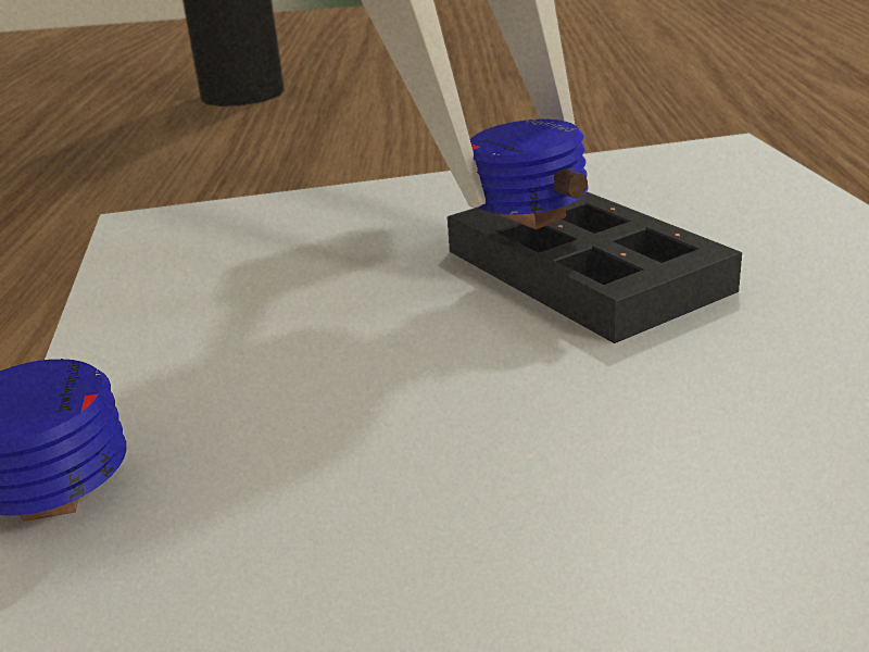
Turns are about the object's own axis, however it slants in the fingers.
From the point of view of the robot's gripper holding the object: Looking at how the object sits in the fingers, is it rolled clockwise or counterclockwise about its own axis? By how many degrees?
0°
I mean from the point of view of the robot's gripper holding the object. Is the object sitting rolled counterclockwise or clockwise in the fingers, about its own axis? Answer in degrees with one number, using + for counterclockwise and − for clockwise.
0
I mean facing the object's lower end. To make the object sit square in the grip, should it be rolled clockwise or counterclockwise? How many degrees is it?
0°
